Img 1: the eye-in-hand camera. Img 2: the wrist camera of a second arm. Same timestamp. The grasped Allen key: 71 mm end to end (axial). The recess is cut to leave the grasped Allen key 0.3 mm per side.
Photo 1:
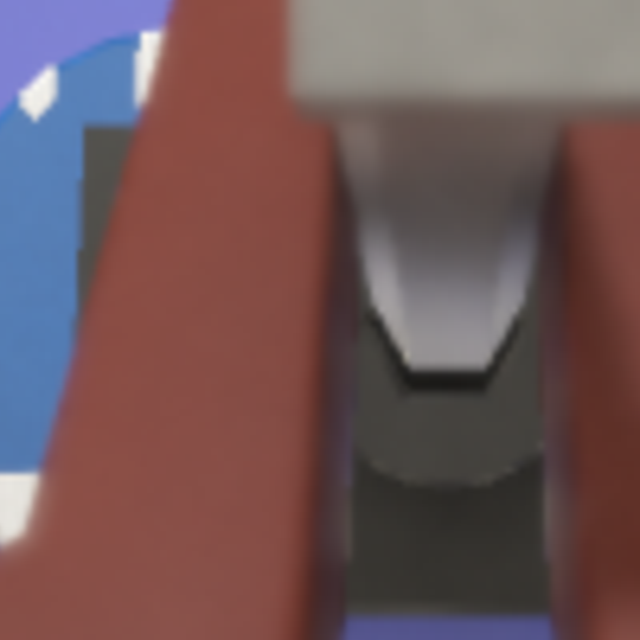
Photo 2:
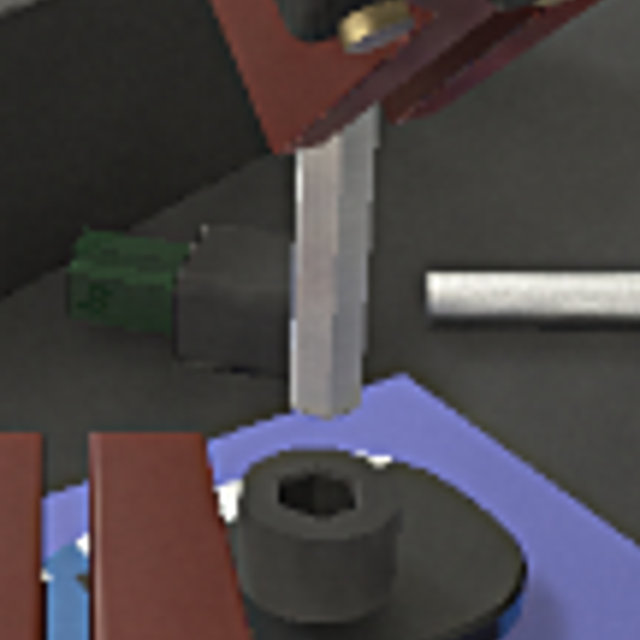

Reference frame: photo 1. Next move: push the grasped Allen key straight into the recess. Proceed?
Yes. It's lined up and straight, so push it straight in.
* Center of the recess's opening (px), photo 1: [447, 323]
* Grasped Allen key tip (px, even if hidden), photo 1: [448, 302]
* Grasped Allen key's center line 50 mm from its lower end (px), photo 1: [447, 113]
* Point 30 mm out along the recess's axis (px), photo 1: [447, 242]
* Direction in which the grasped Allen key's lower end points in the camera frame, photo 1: [0.00, 0.34, 0.94]
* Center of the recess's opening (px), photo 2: [319, 491]
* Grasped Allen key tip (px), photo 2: [323, 402]
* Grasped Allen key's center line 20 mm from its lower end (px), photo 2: [333, 203]
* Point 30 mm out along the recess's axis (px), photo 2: [332, 199]
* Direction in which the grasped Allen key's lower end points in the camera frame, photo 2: [0.02, 0.88, 0.47]
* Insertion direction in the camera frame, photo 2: [0.02, 0.88, 0.47]
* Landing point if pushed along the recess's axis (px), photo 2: [319, 492]
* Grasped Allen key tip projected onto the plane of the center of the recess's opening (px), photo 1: [448, 324]
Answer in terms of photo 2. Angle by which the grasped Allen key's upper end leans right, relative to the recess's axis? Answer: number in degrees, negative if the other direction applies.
0
